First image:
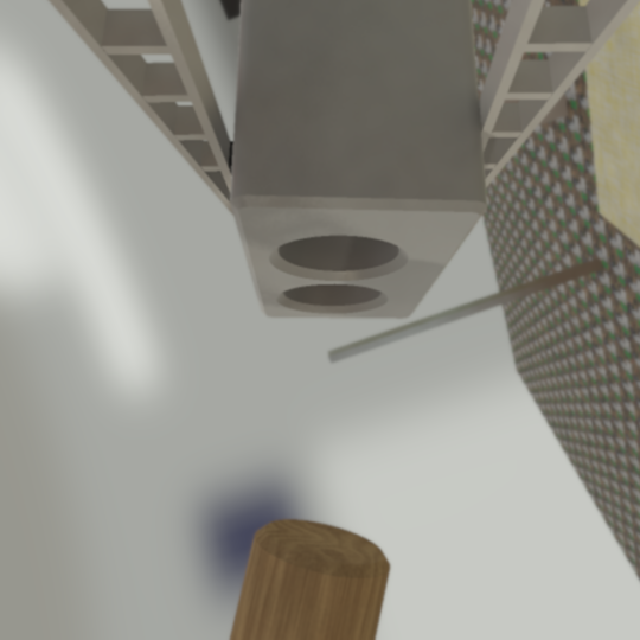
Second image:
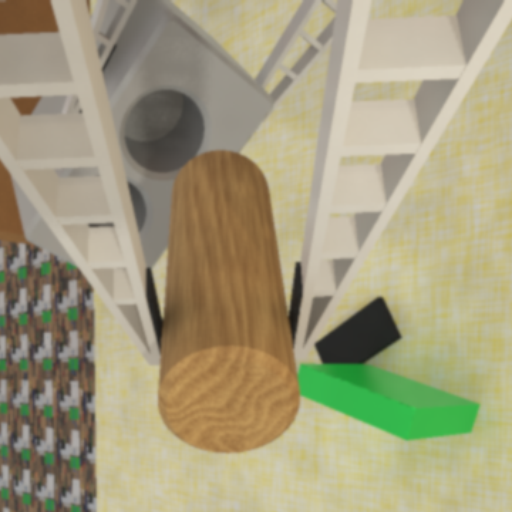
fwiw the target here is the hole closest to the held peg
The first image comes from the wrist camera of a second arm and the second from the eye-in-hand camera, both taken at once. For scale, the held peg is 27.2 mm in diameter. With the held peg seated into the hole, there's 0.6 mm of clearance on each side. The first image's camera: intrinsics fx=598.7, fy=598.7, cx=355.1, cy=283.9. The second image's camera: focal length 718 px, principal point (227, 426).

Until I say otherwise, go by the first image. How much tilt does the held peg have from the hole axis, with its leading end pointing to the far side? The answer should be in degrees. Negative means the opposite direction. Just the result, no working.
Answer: -9.5

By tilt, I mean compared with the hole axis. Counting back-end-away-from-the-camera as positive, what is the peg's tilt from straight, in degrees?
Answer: 9.5 degrees

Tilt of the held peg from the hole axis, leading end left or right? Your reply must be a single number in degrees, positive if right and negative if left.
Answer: 13.2

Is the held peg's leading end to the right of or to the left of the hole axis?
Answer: left

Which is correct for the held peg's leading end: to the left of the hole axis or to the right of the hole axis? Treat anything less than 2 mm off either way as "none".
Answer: left

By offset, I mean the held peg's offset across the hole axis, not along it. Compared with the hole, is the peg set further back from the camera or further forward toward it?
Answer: Further forward

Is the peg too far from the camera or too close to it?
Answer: Too close to the camera, by 5.2 mm.
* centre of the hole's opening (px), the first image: (338, 260)
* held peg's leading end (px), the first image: (324, 540)
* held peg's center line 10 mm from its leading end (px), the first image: (312, 592)
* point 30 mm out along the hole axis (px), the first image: (339, 390)
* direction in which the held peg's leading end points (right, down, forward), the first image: [0.22, -0.97, 0.13]
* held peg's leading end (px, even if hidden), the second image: (220, 195)
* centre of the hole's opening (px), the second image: (166, 134)
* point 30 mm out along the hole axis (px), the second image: (190, 171)
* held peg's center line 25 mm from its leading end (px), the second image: (222, 240)
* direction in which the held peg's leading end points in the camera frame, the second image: [-0.03, -0.69, 0.73]
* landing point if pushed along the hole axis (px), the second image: (167, 117)
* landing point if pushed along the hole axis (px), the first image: (325, 253)

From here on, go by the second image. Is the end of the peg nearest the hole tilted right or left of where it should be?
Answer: right

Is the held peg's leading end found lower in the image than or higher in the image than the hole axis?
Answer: higher

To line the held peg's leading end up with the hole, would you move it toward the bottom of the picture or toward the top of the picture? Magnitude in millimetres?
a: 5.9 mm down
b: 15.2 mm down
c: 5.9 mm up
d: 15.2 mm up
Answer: a

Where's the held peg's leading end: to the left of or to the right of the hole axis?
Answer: right

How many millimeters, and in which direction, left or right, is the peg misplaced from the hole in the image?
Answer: 0.9 mm, right
